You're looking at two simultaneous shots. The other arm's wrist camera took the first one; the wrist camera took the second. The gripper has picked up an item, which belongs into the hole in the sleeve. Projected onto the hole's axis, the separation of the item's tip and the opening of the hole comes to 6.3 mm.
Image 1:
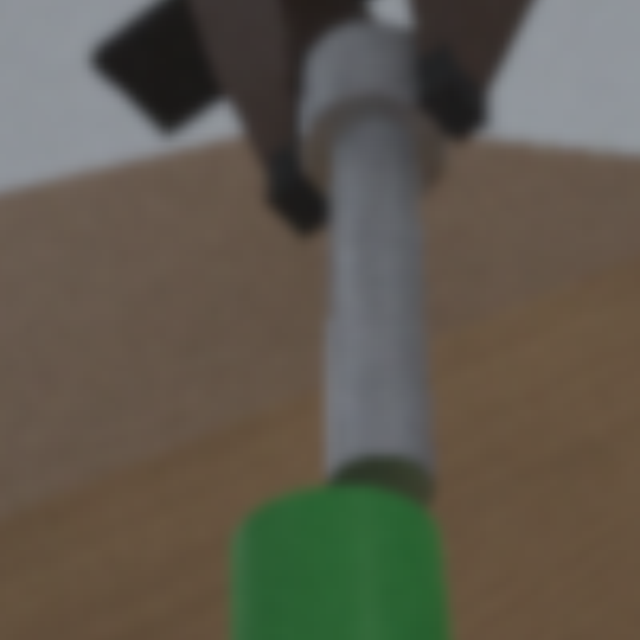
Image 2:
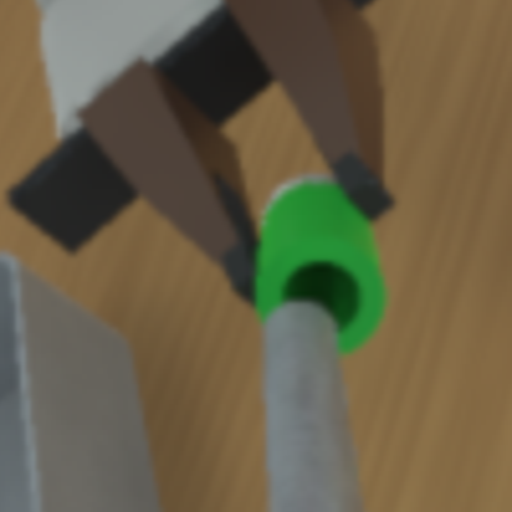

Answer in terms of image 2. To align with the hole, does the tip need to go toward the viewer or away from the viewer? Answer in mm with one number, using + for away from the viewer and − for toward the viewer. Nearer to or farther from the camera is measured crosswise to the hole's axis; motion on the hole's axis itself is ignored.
-2.8
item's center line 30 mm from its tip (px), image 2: (310, 452)
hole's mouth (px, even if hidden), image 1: (337, 548)
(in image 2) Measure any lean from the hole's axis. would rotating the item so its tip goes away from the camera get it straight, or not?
yes
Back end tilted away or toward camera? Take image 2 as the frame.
away
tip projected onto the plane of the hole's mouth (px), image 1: (384, 547)
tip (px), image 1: (380, 491)
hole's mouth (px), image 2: (320, 299)
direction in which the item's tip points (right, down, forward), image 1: [0.05, 0.65, -0.76]
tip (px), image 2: (299, 334)
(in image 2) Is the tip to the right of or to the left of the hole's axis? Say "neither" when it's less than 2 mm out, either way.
left
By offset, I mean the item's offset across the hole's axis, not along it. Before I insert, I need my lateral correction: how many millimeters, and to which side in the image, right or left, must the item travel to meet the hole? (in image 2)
3.3 mm, right
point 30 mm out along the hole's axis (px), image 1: (326, 308)
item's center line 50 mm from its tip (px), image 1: (374, 179)
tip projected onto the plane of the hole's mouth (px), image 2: (299, 318)
